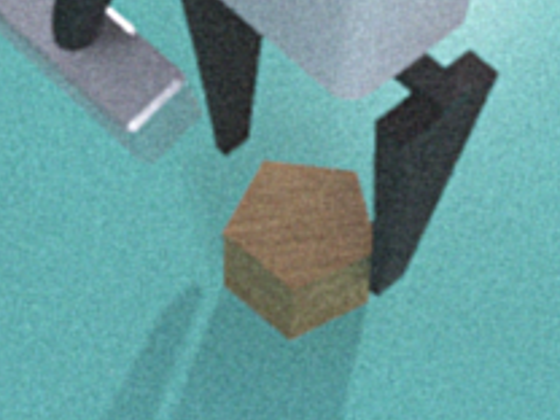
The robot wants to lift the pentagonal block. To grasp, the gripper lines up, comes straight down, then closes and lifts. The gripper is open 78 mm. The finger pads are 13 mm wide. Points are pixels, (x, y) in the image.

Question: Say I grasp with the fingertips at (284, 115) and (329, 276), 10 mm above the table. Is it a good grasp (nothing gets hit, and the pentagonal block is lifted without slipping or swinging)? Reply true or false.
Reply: false
